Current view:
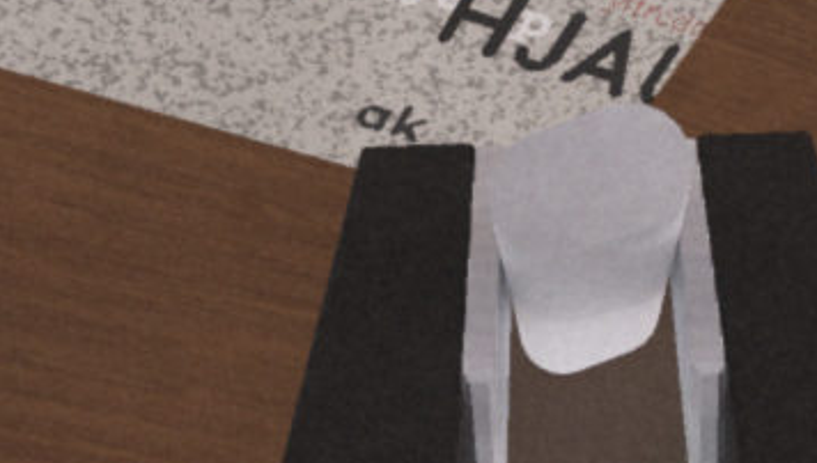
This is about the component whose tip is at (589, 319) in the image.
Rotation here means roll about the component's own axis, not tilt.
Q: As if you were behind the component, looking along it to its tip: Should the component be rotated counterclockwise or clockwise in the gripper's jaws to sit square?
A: clockwise
